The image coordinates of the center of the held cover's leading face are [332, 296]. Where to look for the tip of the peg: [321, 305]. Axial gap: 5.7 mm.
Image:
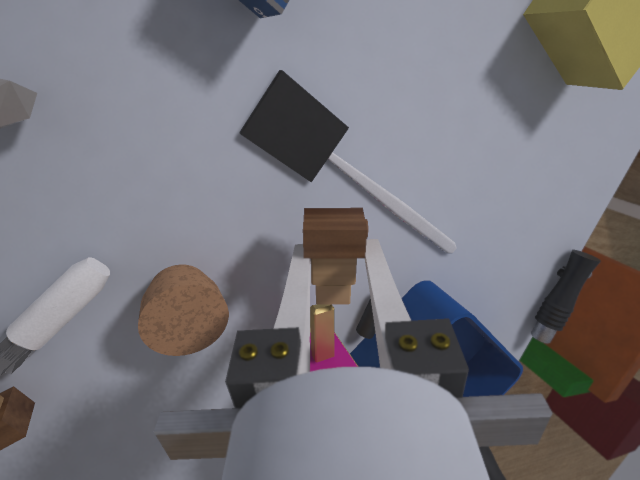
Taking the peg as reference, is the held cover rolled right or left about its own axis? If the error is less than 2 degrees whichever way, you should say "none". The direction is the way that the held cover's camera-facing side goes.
Left

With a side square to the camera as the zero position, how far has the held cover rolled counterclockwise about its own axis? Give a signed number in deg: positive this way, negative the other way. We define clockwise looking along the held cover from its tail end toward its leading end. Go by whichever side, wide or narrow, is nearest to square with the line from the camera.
2.4

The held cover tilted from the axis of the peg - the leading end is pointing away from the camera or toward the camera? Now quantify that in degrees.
4.4 degrees away

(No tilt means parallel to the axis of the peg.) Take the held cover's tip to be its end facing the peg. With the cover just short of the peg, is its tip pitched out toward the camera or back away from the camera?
Back away from the camera

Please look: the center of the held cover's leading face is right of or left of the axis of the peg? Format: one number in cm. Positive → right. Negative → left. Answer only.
0.52

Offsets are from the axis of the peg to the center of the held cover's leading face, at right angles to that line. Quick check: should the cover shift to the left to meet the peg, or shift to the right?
It should shift to the left.

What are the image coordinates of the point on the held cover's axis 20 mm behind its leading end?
[333, 261]

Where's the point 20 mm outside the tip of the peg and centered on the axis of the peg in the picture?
[320, 269]

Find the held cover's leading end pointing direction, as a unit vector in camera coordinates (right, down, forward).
[0.00, 0.84, 0.54]

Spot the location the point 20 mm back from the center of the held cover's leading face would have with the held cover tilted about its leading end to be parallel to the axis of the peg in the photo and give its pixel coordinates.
[332, 259]

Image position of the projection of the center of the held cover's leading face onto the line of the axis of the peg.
[321, 295]

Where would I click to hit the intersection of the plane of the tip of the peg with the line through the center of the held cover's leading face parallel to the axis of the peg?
[332, 306]
